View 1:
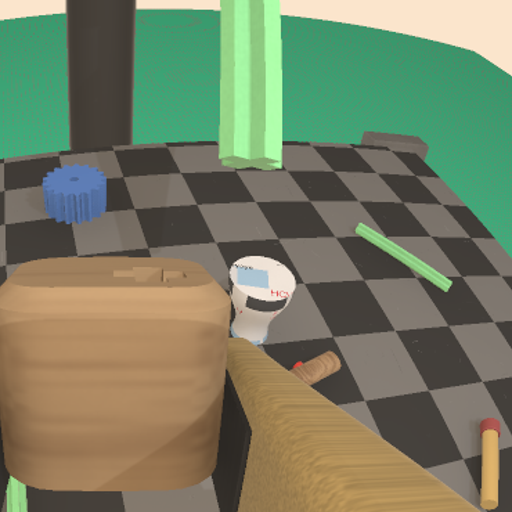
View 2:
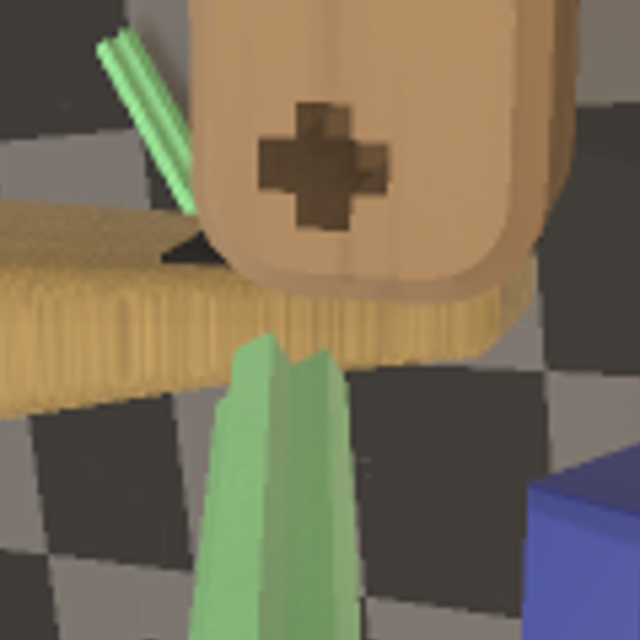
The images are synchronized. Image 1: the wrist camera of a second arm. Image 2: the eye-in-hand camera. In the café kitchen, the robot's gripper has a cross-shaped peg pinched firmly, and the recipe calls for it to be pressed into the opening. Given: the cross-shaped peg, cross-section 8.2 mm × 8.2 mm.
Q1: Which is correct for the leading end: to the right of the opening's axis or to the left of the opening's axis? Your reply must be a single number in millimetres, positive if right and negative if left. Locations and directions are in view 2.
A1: 0
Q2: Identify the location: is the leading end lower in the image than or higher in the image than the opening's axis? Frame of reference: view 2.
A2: Lower
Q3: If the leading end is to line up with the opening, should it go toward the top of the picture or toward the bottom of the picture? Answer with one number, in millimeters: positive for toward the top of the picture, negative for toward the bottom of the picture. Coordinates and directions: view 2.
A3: 13
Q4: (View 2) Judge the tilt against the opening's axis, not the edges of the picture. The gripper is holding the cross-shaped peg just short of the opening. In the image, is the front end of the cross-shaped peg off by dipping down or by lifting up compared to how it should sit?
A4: up
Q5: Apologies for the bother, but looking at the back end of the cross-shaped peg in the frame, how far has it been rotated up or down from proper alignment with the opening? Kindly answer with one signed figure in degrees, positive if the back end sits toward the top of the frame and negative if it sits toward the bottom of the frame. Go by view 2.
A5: -2°
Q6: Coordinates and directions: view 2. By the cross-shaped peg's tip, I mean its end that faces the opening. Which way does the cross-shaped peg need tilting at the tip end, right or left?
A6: Right
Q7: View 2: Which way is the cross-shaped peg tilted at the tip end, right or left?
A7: Left
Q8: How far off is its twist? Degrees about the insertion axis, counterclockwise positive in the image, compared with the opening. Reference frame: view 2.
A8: +27
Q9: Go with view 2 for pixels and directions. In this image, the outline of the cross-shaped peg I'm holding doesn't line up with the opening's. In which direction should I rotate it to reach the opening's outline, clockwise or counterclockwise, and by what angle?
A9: Clockwise, 27°.
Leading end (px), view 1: [250, 163]
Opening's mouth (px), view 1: [149, 273]
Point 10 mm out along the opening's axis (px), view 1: [150, 197]
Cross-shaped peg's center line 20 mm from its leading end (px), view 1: [251, 26]
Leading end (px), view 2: [281, 392]
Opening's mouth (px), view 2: [323, 166]
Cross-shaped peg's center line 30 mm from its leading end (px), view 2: [275, 571]
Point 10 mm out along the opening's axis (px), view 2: [294, 192]
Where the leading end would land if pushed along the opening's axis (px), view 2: [325, 336]
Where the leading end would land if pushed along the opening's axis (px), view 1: [244, 276]
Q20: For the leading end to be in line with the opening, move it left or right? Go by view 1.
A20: Left
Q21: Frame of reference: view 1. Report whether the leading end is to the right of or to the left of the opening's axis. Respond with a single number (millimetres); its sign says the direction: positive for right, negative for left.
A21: 12
